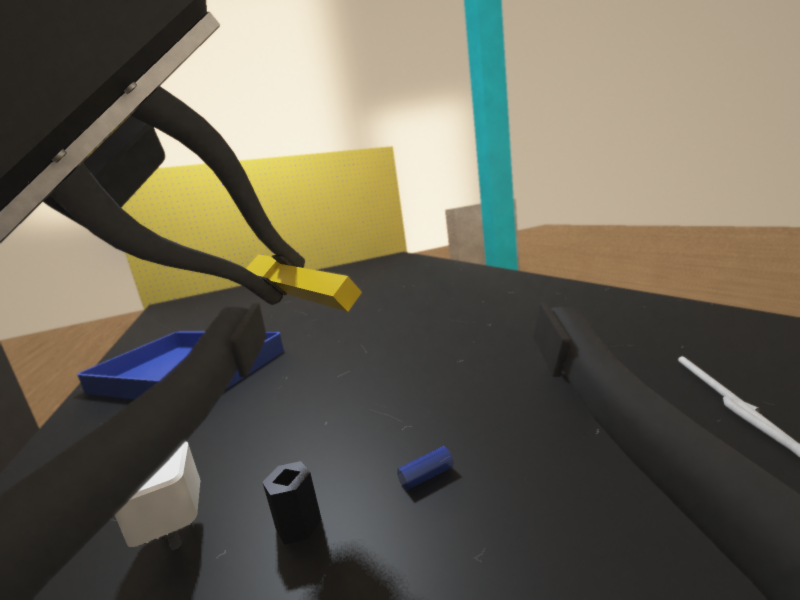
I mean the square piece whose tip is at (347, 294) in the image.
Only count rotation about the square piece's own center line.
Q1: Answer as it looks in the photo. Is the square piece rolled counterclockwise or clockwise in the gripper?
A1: Clockwise
